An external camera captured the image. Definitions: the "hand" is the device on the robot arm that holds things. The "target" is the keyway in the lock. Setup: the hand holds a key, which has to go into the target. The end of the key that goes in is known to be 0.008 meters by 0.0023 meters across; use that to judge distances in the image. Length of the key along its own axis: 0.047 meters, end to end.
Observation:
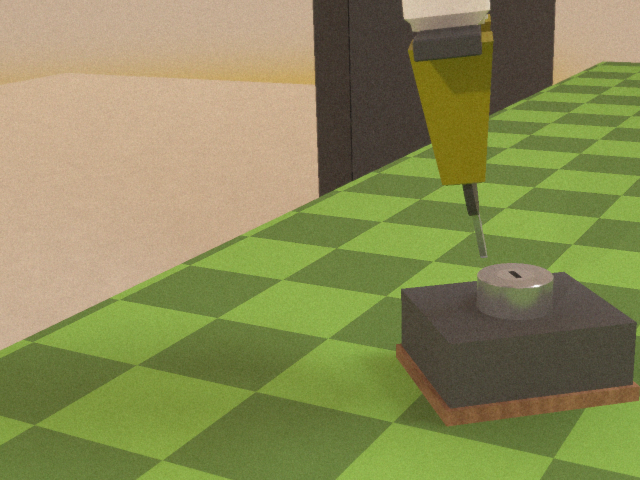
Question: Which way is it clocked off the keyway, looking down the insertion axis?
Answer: Clockwise
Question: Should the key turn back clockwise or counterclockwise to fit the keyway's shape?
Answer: counterclockwise
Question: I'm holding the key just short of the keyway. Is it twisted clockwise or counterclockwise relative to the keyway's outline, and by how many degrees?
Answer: Clockwise, 21 degrees.
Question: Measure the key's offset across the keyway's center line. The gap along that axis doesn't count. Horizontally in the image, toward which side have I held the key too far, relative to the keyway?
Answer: The left.
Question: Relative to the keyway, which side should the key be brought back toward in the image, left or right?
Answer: Right
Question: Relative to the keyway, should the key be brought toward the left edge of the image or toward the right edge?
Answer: It should be brought toward the right edge.
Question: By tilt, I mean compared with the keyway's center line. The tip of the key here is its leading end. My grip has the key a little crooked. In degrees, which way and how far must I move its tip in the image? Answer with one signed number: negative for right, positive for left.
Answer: 9°
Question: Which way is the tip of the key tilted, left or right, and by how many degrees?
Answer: Right, 9 degrees
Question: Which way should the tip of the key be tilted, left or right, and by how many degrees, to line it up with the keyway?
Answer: Left, 9 degrees
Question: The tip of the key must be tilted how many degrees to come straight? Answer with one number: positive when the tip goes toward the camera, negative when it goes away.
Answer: +21°
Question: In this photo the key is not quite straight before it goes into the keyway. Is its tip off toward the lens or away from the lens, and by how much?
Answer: Away from the lens, 21°
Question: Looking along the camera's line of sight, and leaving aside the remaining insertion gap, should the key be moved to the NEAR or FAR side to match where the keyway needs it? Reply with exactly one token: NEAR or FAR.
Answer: FAR
